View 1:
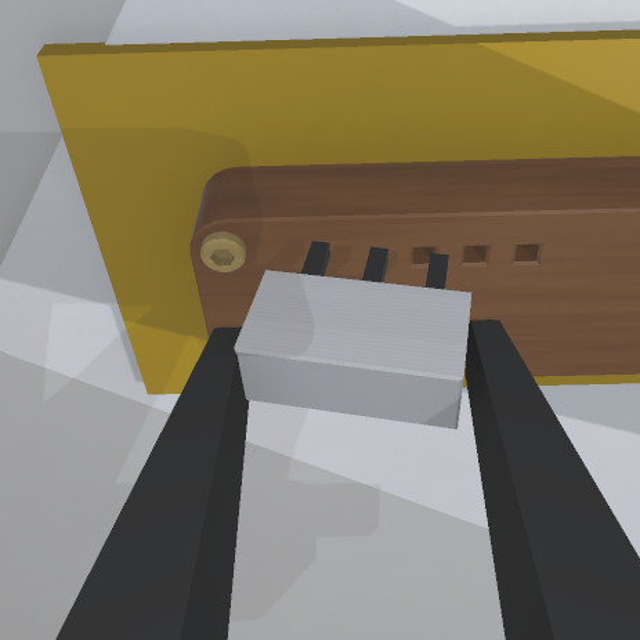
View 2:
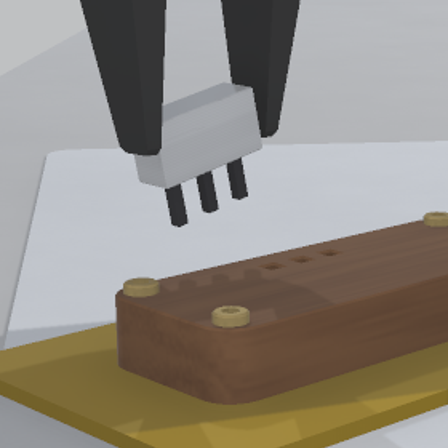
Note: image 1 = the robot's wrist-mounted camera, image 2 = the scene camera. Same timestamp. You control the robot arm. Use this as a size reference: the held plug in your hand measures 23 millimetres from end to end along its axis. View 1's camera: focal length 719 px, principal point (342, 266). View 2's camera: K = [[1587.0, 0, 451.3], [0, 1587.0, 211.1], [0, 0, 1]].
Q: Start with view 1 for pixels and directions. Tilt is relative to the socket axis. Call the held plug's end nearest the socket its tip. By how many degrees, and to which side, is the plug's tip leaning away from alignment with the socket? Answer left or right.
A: 11 degrees, right

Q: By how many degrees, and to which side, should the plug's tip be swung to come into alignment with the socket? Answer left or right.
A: 11 degrees, left

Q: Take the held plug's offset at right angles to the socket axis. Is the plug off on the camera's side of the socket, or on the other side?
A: the camera's side

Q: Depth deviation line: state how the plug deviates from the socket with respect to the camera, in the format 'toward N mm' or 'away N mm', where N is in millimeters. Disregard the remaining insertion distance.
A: toward 12.9 mm

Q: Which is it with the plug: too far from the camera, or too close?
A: Too close to the camera, 12.9 mm.

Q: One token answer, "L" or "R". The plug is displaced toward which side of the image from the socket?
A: L
